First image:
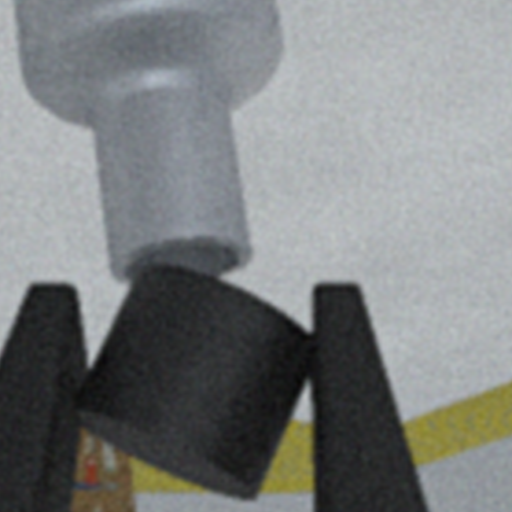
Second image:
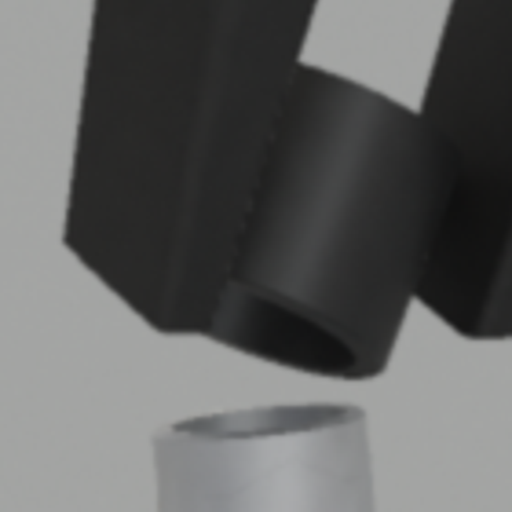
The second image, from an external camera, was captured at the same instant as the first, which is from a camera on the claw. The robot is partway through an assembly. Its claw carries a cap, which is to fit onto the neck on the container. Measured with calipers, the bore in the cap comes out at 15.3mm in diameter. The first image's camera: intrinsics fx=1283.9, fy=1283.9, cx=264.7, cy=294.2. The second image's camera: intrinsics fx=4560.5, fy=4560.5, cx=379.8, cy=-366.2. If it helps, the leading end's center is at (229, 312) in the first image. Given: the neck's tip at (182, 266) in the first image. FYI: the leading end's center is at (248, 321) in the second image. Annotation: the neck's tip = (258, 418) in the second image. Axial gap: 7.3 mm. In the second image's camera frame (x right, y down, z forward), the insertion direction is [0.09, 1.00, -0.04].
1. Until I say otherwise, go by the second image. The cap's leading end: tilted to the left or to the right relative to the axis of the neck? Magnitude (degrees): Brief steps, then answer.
Leading end at (248, 321)
10 mm back along its center line: (300, 185)
If it were straight, that would be at (235, 171)
The difference has a component of 64.5 px to the right
At about 14.9 px/mm, that's 64.5 / 14.9 = 4.3 mm
Its tail end leans asin(4.3 / 10) = 25° that way, so its leading end points to the left
Answer: 25 degrees left
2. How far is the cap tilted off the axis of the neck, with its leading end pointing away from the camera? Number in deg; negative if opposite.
-20
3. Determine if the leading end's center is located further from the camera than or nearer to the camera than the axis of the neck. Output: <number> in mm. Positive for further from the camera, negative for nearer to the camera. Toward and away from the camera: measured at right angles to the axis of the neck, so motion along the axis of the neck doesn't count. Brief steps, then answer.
The second image: leading end at (248, 321), neck at (258, 418)
The first image: leading end at (229, 312), neck at (182, 266)
Let g be the gap along the axis, d the offset away from the second image's camera, and s the offset to the right in the second image
s ≈ -0.1 mm
In the second image it looks 6.4 mm out along the axis: 0.99 g + 0.12 d = 6.4
In the first image it looks 3.9 mm across the axis (right is positive): -0.57 d - 0.82 s = 3.9
Solving: g = 7.3 mm, d = -6.7 mm
Answer: -6.7
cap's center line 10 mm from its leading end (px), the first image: (185, 405)
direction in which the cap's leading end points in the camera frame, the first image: [0.40, -0.87, 0.29]
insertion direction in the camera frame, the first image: [-0.15, -0.94, 0.32]
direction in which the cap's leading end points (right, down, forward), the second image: [-0.34, 0.86, -0.37]
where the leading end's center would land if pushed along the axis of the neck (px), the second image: (258, 431)
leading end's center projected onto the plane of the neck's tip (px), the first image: (218, 242)
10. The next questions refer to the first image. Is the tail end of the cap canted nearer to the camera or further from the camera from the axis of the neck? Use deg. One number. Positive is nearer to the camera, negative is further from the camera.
0
